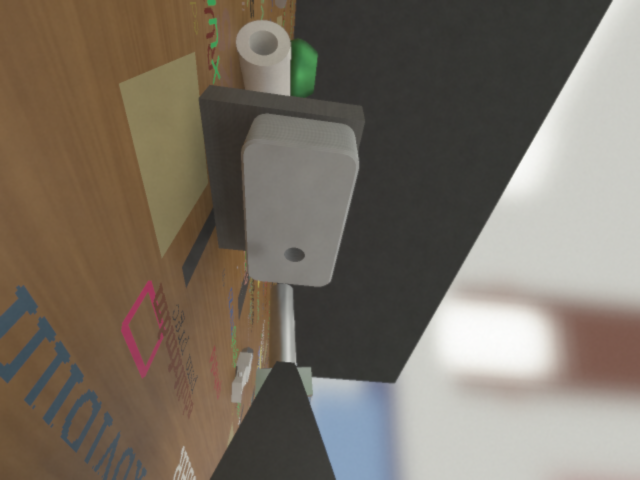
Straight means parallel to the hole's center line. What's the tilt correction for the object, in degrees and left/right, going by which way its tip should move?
6° right

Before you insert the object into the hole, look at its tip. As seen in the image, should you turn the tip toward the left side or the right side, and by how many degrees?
The right side, 6 degrees

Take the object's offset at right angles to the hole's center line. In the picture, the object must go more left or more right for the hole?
More right

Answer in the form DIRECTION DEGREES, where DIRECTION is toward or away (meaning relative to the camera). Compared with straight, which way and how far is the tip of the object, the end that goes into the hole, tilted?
away 3
